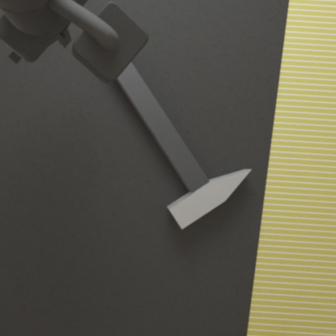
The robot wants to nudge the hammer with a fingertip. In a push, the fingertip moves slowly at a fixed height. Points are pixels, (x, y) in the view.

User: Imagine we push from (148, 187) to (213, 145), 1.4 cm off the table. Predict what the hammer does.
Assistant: It slides, and turns clockwise by about 55° (seen from above).
